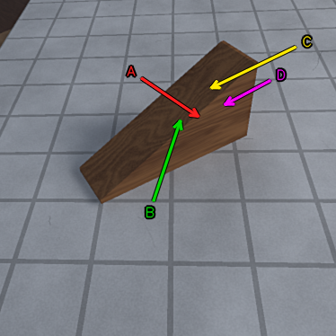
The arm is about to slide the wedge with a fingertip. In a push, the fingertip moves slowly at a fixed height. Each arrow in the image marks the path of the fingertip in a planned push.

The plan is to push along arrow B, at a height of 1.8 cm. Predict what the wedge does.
It slides, and turns clockwise by about 25° (seen from above).
